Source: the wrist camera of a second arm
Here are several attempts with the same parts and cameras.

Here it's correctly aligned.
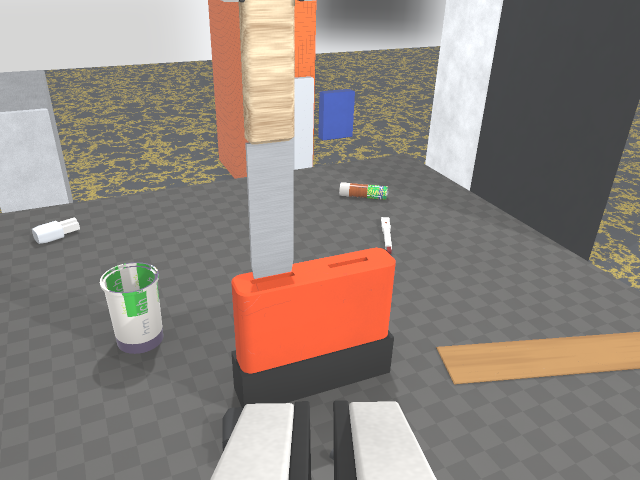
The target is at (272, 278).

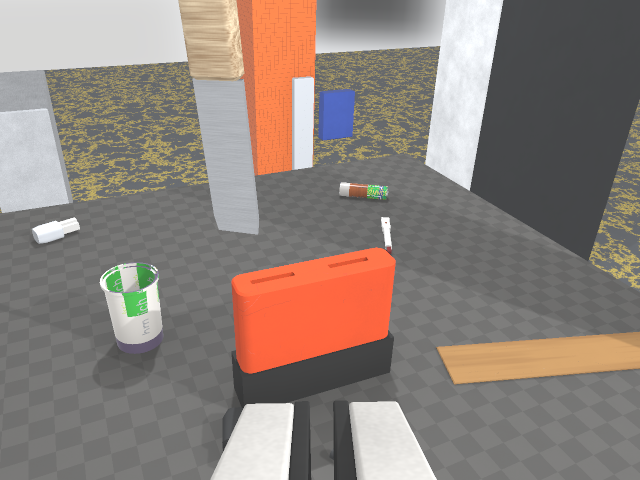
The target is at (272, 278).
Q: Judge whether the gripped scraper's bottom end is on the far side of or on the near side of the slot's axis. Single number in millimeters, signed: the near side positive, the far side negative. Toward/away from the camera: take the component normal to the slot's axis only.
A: 6.5
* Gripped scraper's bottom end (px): (238, 231)
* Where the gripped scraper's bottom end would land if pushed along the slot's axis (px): (241, 286)

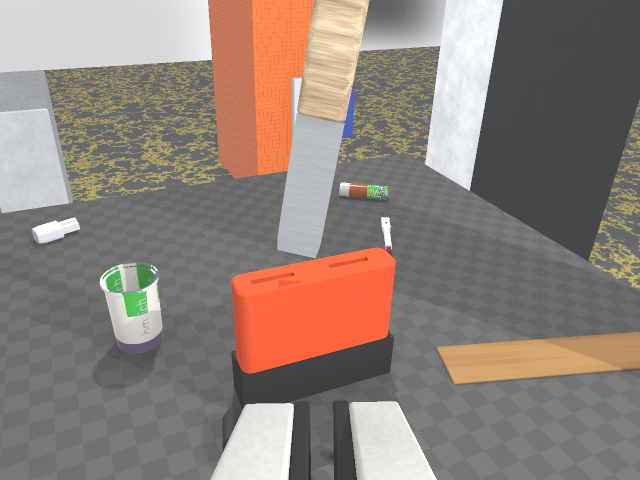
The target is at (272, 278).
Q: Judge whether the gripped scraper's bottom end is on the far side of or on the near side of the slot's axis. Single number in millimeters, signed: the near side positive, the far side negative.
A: -4.1
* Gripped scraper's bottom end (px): (296, 253)
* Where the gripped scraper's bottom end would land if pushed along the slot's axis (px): (296, 273)

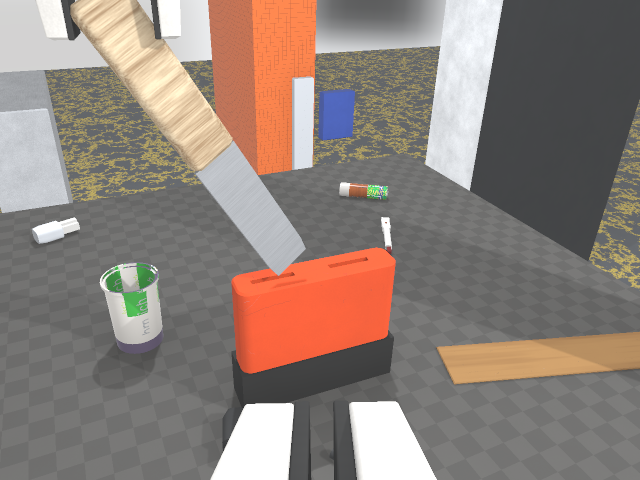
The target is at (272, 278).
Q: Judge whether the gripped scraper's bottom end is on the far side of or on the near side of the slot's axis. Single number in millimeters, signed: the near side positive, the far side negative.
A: -1.7
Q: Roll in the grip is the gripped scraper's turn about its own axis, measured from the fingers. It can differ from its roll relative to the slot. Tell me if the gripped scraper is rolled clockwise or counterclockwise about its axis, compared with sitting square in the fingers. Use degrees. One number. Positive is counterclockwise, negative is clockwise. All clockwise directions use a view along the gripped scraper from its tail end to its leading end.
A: 25.6
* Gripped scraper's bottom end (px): (291, 261)
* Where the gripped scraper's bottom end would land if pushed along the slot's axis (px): (291, 275)

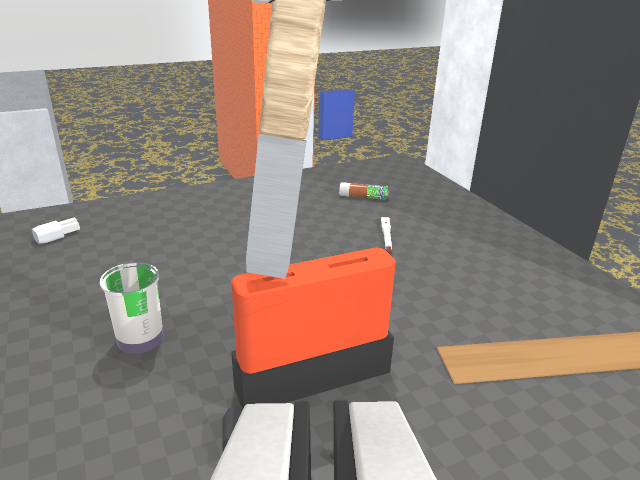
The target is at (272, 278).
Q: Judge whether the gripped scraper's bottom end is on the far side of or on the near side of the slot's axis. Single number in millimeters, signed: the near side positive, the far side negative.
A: 1.2
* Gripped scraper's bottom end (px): (266, 275)
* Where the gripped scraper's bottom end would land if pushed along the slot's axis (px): (266, 279)

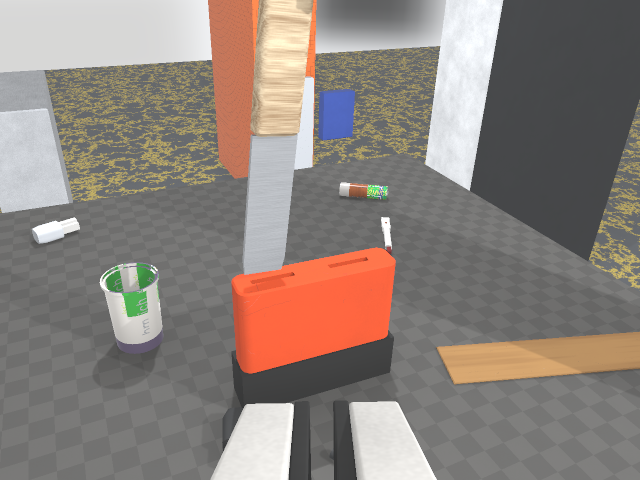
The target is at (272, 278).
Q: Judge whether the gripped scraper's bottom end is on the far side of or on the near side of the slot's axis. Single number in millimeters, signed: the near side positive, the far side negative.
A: 1.3
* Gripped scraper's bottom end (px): (262, 271)
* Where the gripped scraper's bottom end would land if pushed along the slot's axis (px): (263, 279)

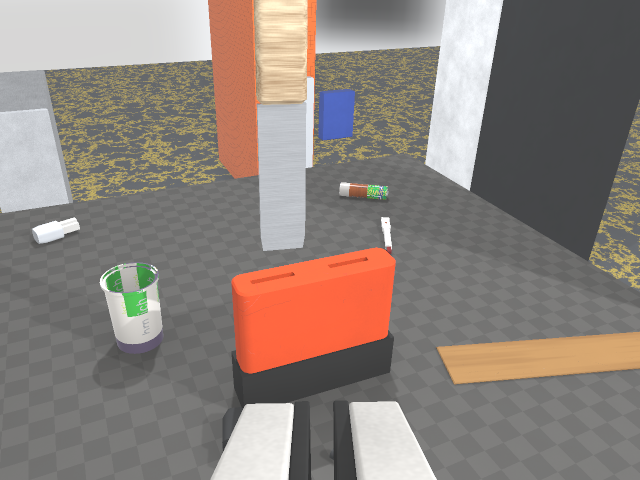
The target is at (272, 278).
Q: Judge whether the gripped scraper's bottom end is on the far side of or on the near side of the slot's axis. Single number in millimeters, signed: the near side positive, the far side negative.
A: 0.8
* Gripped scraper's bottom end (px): (283, 248)
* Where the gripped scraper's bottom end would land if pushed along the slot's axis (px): (283, 278)
